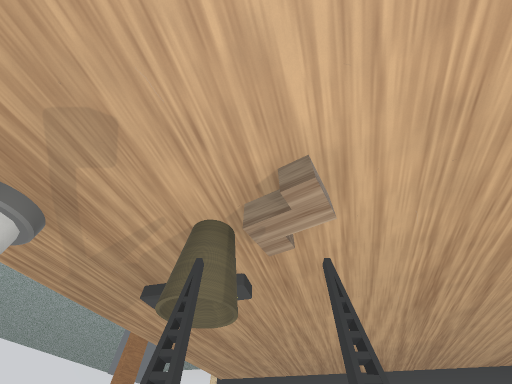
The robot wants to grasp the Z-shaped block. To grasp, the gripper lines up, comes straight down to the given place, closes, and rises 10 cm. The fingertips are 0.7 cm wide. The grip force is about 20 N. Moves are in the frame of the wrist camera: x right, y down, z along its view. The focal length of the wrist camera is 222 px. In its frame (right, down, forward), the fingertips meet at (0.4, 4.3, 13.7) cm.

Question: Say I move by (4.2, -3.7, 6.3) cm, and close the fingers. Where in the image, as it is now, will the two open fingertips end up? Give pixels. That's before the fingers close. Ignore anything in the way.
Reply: (265, 198) and (348, 197)

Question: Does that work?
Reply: Yes.

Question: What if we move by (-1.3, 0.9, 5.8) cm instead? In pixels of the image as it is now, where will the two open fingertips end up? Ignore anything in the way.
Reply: (204, 250) and (288, 250)

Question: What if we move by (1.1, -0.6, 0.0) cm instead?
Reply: (220, 250) and (340, 250)

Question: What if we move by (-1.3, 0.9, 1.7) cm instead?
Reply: (190, 265) and (297, 265)

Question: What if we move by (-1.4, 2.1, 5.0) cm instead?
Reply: (201, 267) and (289, 267)
